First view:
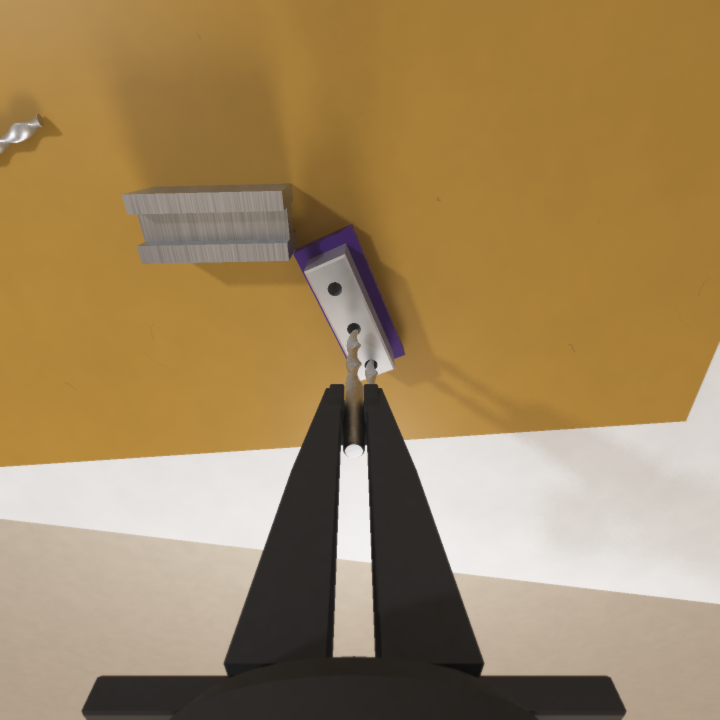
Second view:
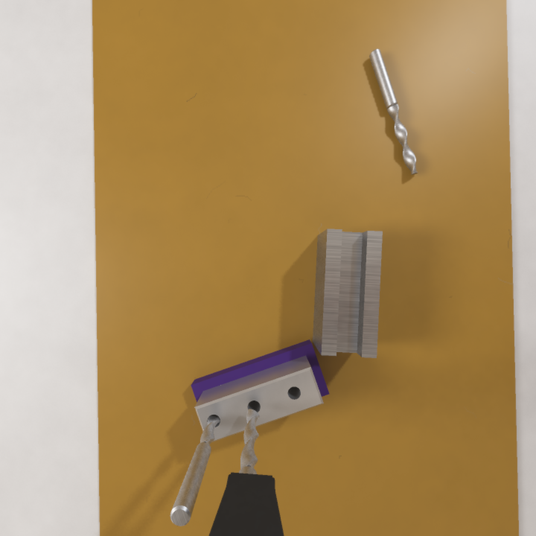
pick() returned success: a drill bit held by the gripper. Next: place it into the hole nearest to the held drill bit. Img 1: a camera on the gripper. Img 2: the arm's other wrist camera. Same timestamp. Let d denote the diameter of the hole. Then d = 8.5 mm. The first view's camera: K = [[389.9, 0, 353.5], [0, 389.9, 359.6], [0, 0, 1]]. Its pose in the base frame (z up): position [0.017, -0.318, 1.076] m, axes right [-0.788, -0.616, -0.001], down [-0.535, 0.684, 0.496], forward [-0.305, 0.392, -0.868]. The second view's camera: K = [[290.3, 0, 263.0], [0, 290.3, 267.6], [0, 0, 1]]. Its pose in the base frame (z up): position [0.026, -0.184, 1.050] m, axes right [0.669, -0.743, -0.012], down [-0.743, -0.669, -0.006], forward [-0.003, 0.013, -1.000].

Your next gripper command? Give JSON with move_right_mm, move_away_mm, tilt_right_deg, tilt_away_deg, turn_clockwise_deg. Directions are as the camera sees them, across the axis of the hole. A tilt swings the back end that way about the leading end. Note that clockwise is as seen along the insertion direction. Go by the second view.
{"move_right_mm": 0.0, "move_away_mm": 0.0, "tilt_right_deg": 0, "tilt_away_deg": 0, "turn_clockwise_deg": 0}
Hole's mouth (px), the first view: (353, 329)
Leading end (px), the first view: (353, 335)
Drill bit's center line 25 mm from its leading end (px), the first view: (353, 355)
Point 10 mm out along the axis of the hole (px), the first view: (353, 336)
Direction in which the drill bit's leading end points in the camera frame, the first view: [0.00, -0.50, 0.87]
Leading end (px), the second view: (253, 413)
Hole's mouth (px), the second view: (254, 407)
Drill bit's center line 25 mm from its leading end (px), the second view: (251, 436)
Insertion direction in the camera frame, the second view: [0.01, 0.01, 1.00]
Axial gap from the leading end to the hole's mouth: 8.1 mm
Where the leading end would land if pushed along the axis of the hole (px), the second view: (254, 407)
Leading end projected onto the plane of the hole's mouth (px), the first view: (353, 329)
